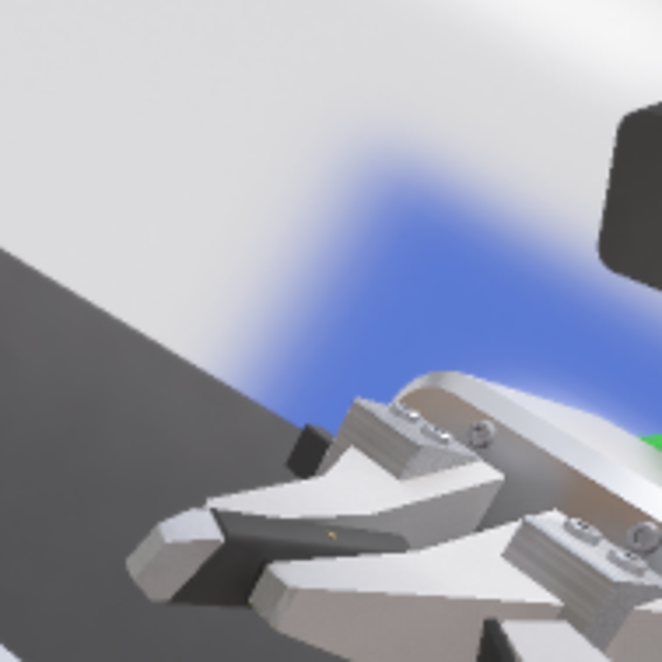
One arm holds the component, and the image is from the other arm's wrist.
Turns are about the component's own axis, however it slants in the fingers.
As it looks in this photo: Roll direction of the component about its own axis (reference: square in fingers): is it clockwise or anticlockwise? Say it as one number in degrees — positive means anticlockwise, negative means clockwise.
-19
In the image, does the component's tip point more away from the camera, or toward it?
toward
